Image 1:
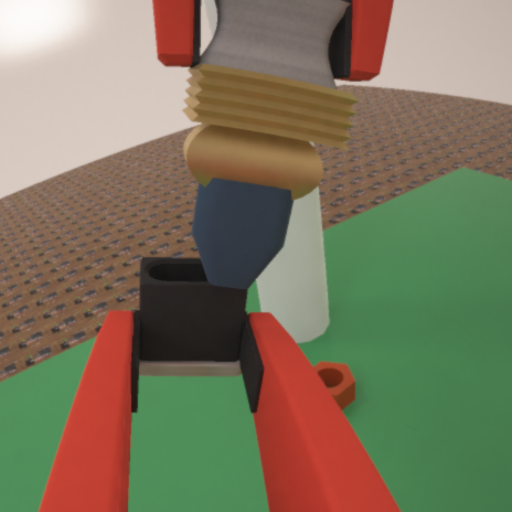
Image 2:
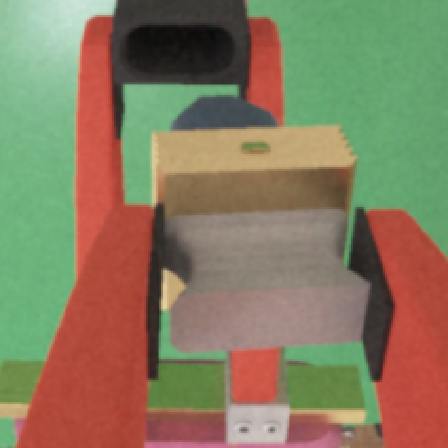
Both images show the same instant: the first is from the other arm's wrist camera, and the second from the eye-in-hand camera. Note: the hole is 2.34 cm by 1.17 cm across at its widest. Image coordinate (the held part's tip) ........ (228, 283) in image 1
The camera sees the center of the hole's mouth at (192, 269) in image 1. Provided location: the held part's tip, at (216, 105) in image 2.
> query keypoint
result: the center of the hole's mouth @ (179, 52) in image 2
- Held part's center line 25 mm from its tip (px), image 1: (248, 184)
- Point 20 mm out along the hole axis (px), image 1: (196, 197)
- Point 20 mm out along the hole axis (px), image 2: (177, 99)
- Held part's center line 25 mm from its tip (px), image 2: (233, 164)
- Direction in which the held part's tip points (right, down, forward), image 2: [-0.08, -0.59, 0.80]
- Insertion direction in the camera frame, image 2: [0.03, -0.65, 0.76]
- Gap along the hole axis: 2.2 mm
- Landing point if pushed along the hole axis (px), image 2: (216, 100)
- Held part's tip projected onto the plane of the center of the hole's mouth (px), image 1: (228, 291)

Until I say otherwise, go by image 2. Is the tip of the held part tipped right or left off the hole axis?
Left

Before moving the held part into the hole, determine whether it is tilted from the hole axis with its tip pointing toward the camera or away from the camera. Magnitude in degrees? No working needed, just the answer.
4 degrees away

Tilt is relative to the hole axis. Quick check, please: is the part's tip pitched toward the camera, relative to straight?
No

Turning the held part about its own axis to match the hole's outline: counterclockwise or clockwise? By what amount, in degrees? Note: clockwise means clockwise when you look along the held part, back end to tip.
0 degrees

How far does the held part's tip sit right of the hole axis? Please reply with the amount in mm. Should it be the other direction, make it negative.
7.8

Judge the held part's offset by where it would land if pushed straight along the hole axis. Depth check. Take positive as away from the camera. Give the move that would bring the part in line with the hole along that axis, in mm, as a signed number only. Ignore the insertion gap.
-11.7

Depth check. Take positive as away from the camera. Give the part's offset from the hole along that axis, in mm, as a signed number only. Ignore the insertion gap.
+11.7

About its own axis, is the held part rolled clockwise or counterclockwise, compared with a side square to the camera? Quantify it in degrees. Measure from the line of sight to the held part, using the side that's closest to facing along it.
16 degrees clockwise
